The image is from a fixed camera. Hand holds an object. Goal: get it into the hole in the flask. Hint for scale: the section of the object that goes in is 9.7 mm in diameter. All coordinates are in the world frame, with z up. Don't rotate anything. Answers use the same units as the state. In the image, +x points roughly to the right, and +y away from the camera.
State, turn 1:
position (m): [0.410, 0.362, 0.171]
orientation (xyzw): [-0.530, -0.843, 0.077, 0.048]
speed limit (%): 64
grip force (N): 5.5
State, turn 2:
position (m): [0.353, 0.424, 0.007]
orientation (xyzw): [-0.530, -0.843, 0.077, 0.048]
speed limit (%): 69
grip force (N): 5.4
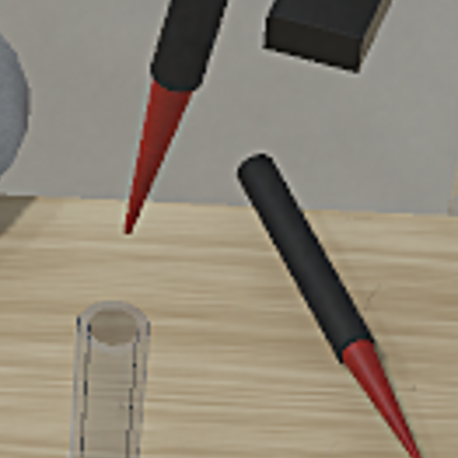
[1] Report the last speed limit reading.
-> 69%
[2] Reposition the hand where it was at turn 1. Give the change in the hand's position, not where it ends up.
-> [0.057, -0.062, 0.164]
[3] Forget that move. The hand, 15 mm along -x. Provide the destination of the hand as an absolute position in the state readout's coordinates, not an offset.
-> [0.338, 0.424, 0.007]
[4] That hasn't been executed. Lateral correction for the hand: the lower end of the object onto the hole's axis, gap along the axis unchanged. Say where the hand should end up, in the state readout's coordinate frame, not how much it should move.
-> [0.350, 0.399, 0.007]
